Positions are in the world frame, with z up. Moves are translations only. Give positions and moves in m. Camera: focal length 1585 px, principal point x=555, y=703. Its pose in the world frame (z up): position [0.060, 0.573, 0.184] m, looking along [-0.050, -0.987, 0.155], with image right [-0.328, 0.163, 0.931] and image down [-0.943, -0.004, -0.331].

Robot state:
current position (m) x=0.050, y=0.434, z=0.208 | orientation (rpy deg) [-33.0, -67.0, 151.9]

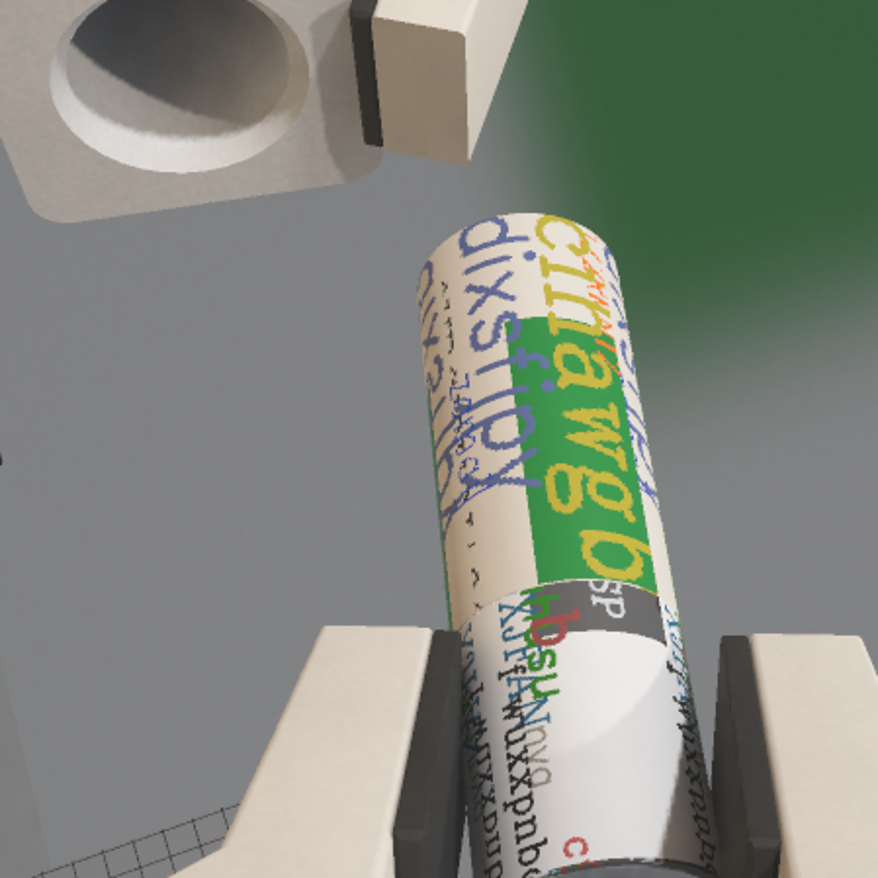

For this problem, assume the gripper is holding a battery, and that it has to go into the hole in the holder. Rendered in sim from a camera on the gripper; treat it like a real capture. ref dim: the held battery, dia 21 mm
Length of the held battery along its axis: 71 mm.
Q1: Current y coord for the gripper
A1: 0.434 m
